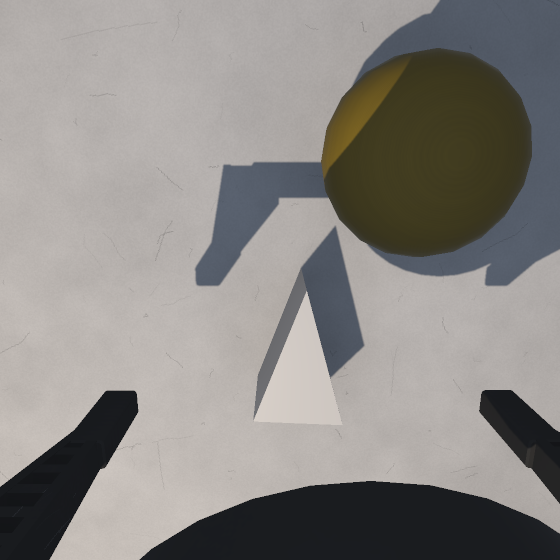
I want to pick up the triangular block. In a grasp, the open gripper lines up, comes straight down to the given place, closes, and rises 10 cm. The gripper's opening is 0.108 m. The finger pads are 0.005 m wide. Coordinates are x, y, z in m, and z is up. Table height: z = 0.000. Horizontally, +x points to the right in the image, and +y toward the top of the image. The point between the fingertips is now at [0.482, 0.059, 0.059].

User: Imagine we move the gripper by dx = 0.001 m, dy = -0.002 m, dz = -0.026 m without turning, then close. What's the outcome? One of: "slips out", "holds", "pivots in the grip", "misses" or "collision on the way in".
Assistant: holds

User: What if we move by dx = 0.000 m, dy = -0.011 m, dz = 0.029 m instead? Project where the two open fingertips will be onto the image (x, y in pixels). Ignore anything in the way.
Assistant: [105, 500] and [526, 499]

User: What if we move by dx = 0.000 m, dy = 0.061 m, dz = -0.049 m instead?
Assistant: [165, 196] and [439, 197]

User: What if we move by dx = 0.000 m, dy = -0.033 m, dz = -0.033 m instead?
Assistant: [170, 432] and [433, 432]

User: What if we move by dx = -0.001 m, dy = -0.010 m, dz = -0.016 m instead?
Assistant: [153, 402] and [453, 402]

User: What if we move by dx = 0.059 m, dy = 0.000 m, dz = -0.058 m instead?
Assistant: [310, 335] and [550, 334]

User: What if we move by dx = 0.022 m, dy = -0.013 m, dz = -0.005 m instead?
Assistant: [211, 426] and [532, 426]

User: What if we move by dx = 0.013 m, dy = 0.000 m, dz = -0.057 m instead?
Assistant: [207, 335] and [448, 335]
